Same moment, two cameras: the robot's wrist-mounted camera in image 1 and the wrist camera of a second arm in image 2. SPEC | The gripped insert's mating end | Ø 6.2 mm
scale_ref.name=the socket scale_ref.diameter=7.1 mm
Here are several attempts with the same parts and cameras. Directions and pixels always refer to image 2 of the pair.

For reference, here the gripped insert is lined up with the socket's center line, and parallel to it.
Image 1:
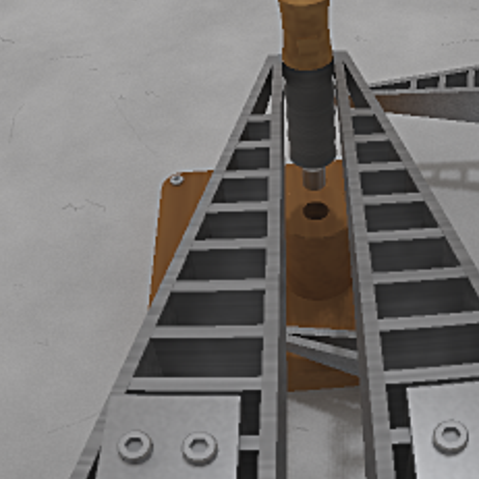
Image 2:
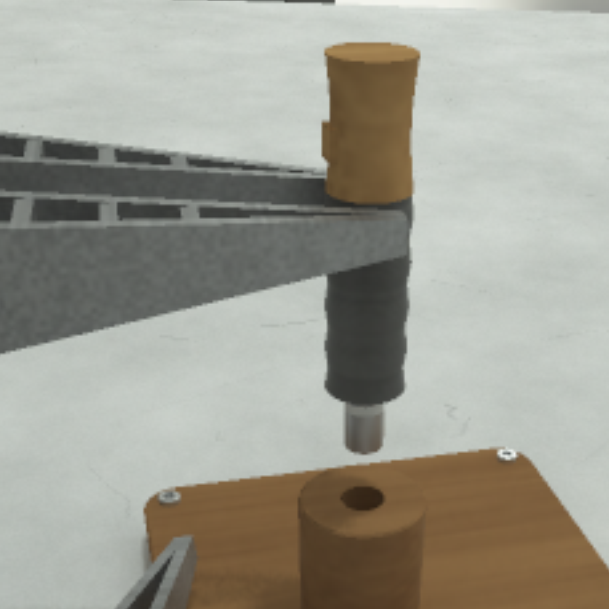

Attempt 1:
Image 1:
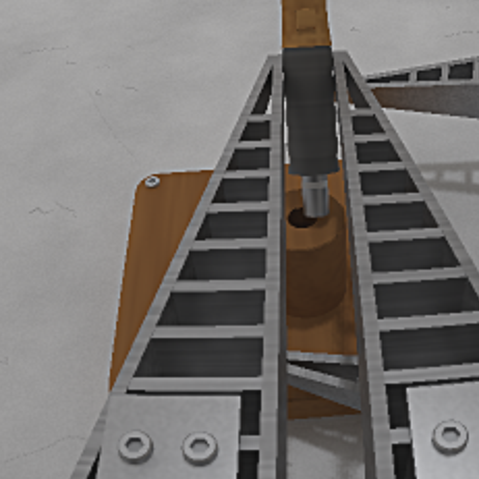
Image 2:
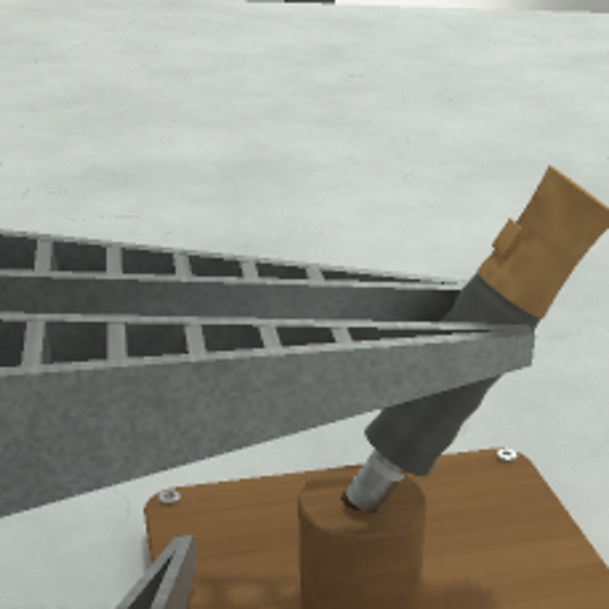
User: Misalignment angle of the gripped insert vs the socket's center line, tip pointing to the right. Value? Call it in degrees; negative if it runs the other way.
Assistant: -32
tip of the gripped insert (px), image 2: [361, 501]

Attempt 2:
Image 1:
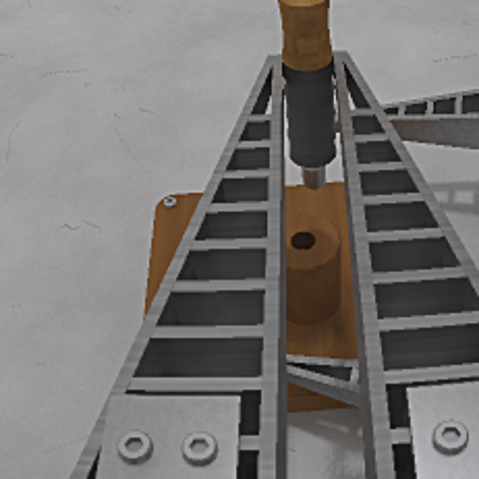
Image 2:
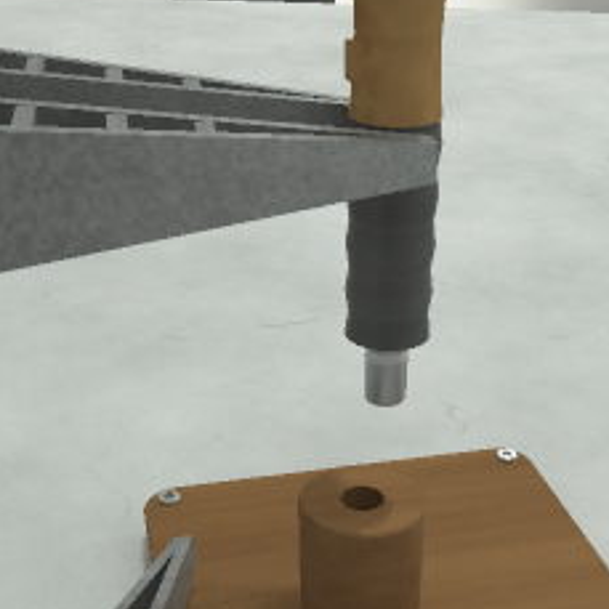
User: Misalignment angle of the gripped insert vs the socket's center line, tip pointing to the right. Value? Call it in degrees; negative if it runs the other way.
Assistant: 0
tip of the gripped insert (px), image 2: [384, 396]

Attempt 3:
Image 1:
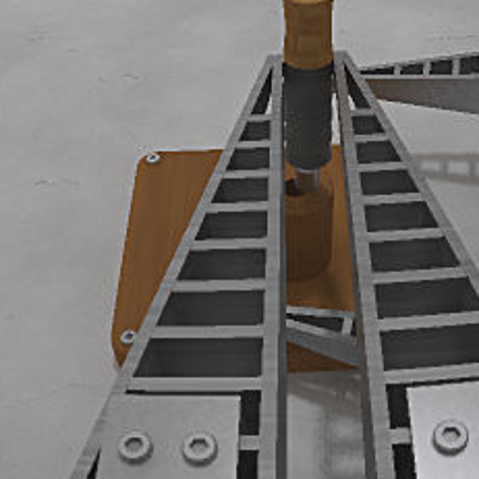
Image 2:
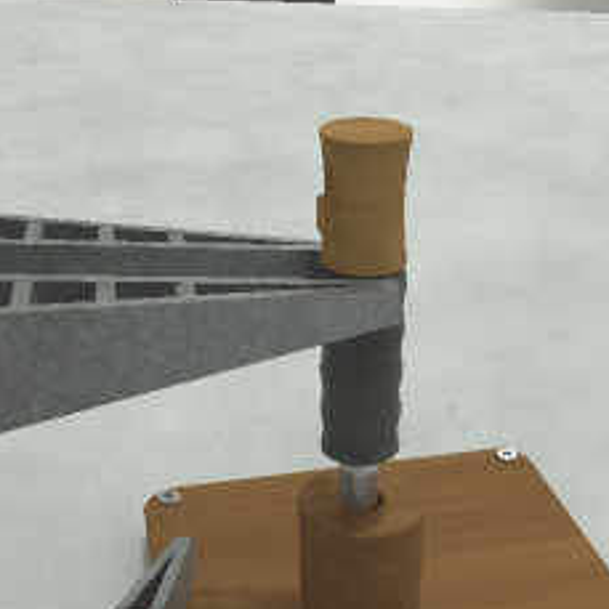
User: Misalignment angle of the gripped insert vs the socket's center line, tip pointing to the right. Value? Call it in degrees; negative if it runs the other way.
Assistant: 0
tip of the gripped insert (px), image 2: [358, 500]

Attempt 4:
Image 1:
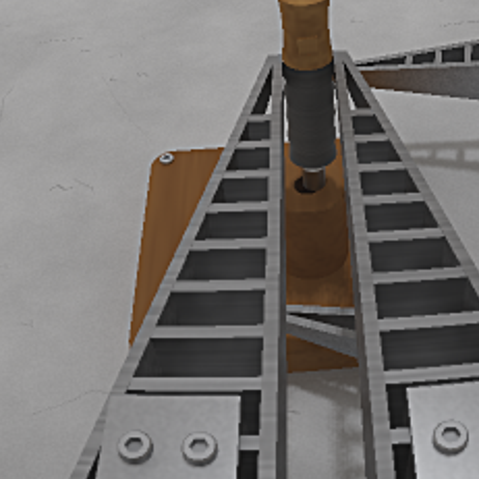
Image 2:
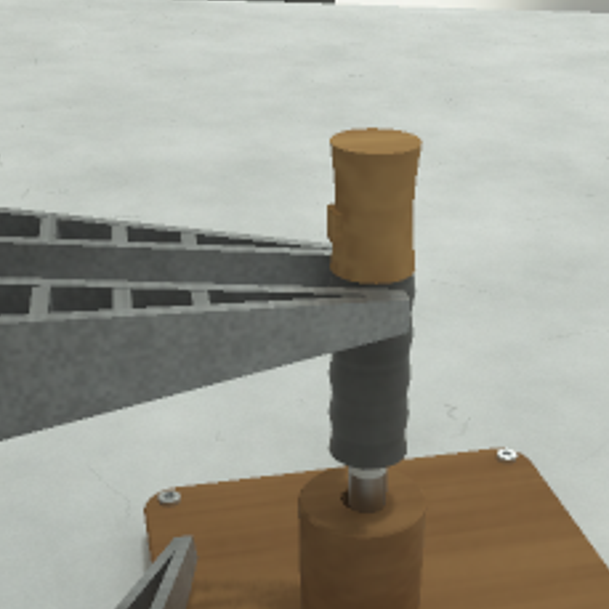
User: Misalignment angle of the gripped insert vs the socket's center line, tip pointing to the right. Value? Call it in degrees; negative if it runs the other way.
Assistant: 0
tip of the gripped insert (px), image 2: [366, 503]
